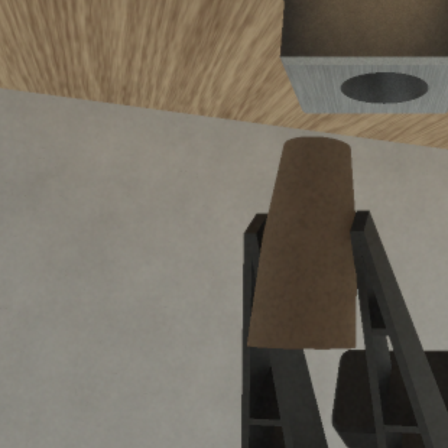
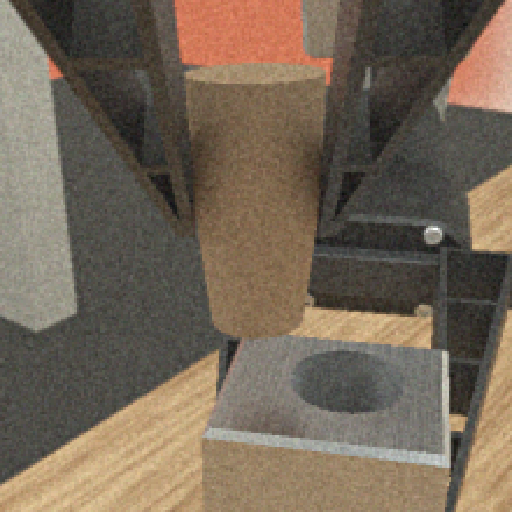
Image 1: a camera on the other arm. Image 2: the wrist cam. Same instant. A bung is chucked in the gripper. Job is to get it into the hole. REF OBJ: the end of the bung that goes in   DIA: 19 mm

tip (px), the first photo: (317, 147)
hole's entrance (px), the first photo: (384, 89)
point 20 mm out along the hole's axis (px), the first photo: (385, 179)
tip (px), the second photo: (257, 318)
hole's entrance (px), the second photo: (347, 380)
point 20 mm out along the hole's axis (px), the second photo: (354, 273)
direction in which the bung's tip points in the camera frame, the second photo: [0.02, 0.90, 0.43]
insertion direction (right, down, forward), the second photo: [0.01, 0.87, 0.49]
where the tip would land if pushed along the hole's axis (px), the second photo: (257, 382)
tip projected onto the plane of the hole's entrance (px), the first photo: (319, 94)
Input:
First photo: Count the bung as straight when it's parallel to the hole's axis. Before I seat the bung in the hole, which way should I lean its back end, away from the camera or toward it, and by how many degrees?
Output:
Away from the camera, by 3 degrees.
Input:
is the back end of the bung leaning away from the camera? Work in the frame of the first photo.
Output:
no
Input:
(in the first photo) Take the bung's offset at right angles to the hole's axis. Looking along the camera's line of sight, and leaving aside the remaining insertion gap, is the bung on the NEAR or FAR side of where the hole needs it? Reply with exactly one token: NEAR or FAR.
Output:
FAR
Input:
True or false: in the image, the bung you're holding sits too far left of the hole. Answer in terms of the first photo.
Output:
True
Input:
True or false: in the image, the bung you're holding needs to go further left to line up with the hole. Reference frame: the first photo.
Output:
False
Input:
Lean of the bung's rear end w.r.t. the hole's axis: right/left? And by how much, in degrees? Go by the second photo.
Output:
left, 1 degree
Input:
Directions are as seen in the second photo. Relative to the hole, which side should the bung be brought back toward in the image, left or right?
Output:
Right
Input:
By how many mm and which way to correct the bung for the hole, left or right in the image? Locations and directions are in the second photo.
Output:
15.1 mm right
